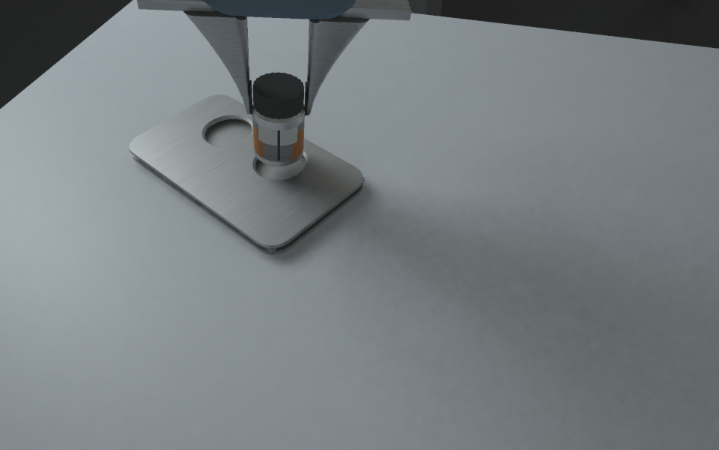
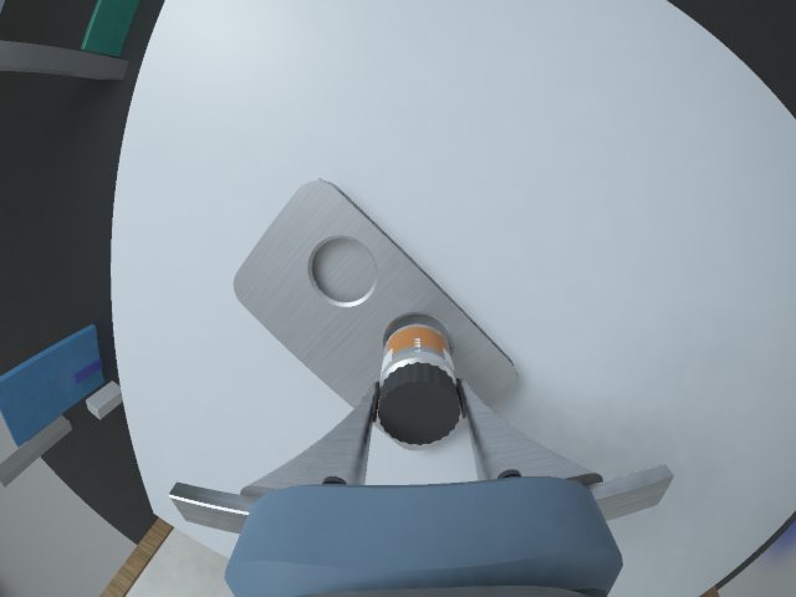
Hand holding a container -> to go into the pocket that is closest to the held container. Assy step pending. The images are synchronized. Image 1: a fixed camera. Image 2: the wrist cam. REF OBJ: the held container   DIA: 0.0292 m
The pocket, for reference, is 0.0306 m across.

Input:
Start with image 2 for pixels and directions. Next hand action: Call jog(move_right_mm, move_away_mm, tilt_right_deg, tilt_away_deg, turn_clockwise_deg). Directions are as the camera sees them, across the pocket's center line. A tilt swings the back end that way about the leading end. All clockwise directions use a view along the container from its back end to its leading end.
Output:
jog(0.0, -0.2, -7, 1, 0)
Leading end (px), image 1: x=278, y=152
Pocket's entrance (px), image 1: x=280, y=161
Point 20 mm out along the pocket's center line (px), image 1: x=276, y=135
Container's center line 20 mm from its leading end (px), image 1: x=278, y=125
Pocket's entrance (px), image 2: x=418, y=345
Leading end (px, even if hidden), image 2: x=416, y=352
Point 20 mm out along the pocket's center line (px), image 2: x=413, y=366
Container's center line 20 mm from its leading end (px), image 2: x=417, y=375
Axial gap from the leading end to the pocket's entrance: 6.9 mm
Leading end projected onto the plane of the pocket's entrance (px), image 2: x=418, y=345
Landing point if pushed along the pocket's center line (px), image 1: x=280, y=161

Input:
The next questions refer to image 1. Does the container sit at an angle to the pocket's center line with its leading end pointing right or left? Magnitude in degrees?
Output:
7 degrees left
